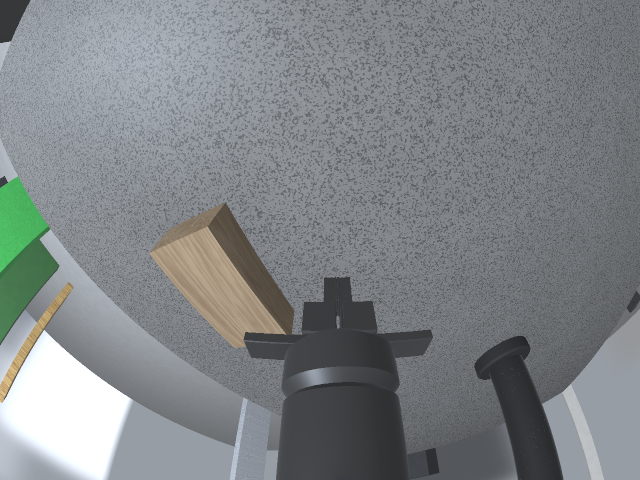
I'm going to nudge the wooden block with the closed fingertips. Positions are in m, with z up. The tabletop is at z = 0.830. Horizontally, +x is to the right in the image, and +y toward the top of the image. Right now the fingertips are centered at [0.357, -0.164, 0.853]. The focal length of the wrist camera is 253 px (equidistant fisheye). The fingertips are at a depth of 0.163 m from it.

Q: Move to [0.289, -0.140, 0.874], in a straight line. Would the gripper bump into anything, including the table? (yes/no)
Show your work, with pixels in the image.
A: Path of the gripper's tip: [336, 285] to [217, 278]
Height above the table: 0.023 m to 0.044 m
Nothing is in the way.
Answer: no

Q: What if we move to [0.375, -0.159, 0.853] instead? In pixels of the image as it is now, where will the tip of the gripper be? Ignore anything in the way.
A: [363, 280]

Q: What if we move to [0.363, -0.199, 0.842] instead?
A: [341, 308]

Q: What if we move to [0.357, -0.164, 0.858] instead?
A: [336, 292]

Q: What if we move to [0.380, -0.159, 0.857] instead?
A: [372, 284]

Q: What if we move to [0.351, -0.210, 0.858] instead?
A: [325, 332]

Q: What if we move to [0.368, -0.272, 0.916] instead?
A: [344, 425]
